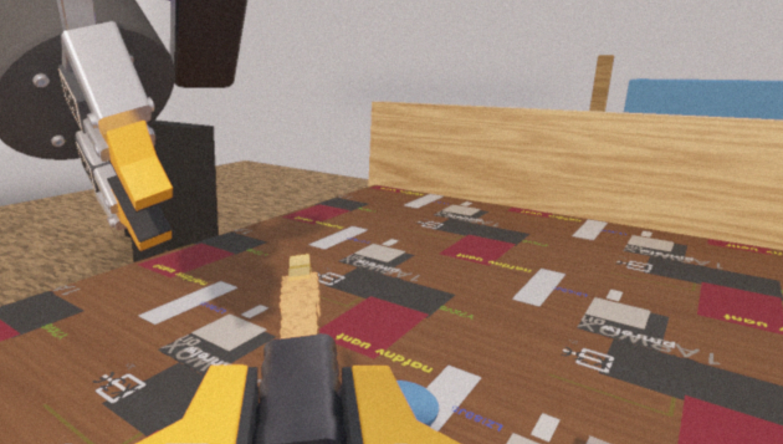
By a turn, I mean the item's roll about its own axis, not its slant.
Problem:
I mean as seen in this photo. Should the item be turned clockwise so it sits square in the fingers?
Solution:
yes

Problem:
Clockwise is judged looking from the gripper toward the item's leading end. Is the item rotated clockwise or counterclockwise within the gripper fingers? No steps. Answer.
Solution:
counterclockwise
